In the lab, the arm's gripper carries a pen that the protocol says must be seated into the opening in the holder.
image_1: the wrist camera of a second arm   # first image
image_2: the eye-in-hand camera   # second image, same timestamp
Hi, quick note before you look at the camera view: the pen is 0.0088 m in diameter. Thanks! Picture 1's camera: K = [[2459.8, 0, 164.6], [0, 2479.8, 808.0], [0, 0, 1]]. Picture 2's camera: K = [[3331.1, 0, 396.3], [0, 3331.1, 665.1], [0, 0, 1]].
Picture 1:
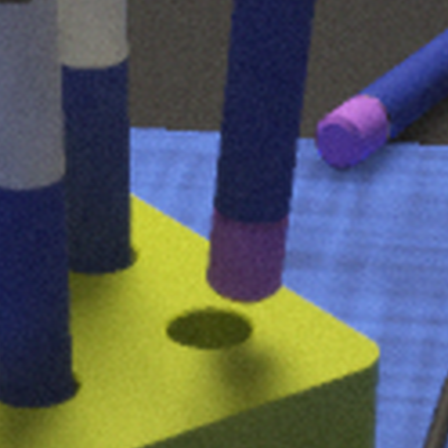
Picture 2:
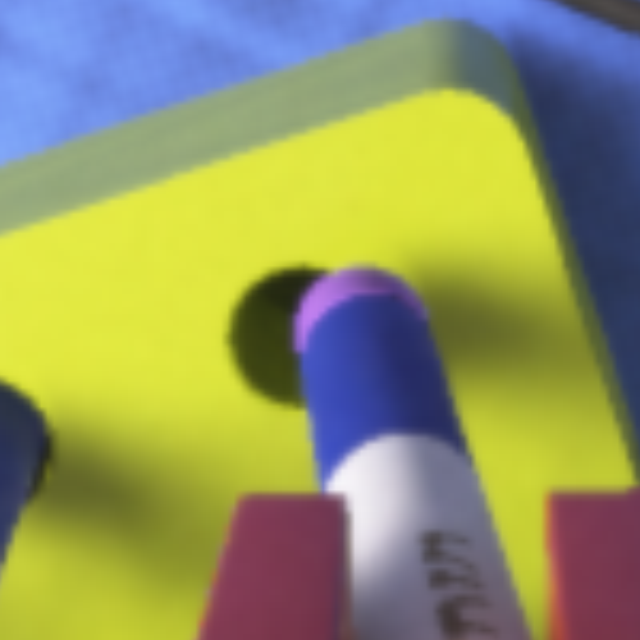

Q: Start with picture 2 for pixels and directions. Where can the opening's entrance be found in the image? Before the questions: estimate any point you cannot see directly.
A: (304, 340)
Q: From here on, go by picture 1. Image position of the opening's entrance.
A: (209, 327)
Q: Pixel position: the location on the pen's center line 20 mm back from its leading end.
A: (260, 127)
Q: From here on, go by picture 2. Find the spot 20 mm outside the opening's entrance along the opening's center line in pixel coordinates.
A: (293, 428)
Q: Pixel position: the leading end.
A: (361, 327)
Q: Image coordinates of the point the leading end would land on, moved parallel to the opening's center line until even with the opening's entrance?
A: (363, 301)
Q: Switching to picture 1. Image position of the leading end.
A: (242, 289)
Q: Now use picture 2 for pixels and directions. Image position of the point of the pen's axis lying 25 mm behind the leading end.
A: (381, 411)
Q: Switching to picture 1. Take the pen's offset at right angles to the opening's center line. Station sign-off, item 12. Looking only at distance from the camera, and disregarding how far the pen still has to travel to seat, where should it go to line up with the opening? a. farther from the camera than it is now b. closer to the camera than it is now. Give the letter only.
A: a
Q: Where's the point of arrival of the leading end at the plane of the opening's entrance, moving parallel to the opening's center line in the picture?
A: (242, 339)
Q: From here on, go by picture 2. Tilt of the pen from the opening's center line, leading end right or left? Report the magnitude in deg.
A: 3° left
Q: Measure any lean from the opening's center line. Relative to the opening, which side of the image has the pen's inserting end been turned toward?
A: Left
